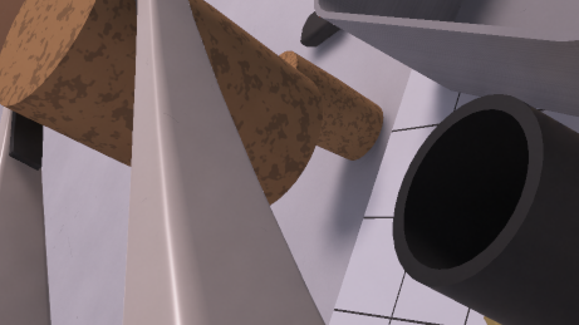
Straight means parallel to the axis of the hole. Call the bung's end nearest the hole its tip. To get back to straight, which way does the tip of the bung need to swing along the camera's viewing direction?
Toward the camera
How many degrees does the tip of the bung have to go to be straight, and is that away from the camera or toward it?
9°, toward the camera
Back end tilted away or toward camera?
toward
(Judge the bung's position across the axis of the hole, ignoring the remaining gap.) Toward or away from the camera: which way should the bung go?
Toward the camera
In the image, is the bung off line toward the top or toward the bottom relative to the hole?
Toward the bottom
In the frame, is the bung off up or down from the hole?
down
